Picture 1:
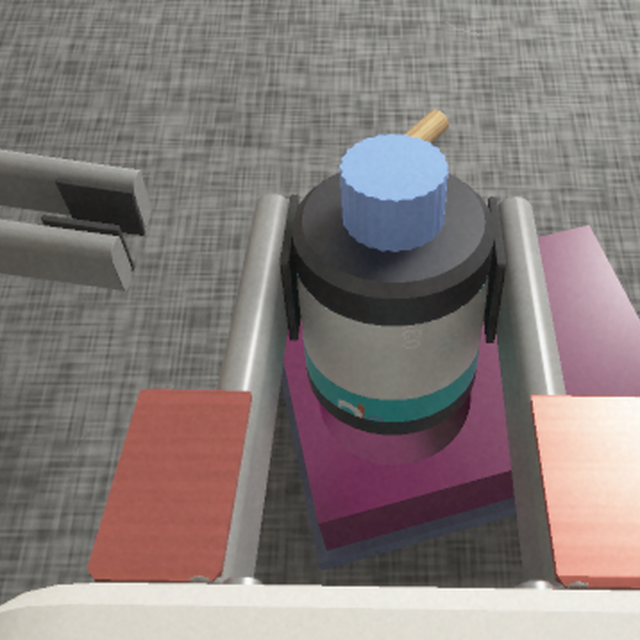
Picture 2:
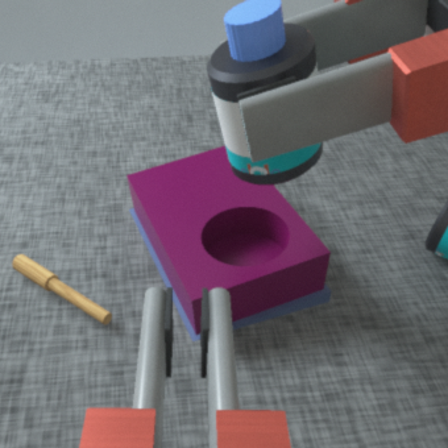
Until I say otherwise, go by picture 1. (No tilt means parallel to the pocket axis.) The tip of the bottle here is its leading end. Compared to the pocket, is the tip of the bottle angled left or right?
Left.
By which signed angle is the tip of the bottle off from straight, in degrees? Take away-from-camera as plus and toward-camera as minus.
-11°
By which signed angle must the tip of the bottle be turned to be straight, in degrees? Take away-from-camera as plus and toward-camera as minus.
+11°
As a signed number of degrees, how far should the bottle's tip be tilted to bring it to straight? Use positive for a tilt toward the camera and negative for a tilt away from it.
-11°
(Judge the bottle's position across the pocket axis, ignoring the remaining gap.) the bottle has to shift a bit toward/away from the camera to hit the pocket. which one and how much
away, 13.3 mm
